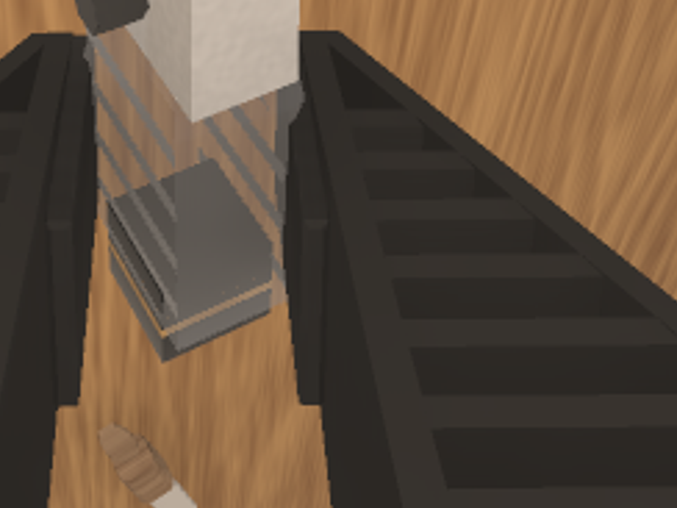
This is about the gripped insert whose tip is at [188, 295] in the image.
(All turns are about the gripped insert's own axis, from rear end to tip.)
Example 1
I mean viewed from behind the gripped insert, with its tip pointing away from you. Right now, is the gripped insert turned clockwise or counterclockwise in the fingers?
Counterclockwise

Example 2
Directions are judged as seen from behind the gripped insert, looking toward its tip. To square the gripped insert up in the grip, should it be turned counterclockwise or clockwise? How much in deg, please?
27 degrees clockwise

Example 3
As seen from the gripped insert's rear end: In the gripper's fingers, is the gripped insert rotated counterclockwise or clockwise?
Counterclockwise

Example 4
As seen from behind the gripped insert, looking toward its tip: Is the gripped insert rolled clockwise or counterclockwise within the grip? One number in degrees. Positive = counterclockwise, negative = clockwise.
27
